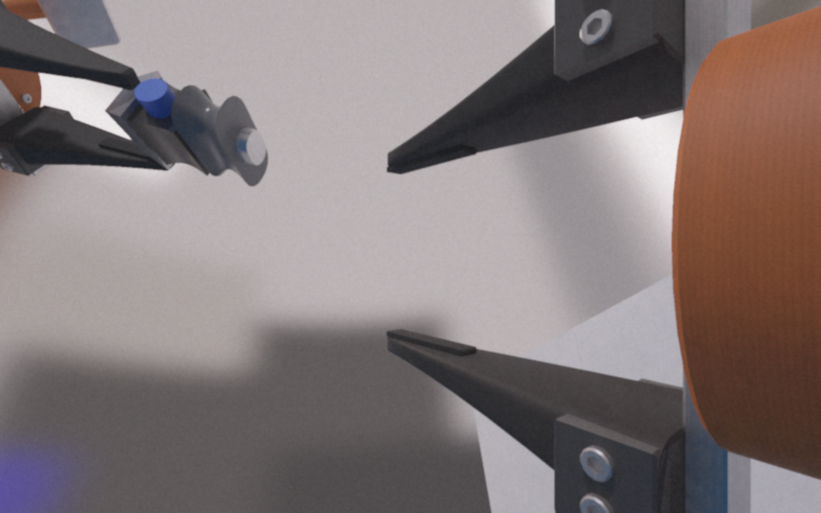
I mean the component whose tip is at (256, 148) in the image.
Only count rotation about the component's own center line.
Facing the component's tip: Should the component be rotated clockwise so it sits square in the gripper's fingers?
yes
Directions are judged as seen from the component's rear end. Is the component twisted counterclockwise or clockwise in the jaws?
clockwise
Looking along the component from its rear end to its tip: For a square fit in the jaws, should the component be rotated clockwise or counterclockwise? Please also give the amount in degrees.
counterclockwise, 16.8°
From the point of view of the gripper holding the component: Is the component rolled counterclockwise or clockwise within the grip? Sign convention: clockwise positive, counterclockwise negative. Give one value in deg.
16.8
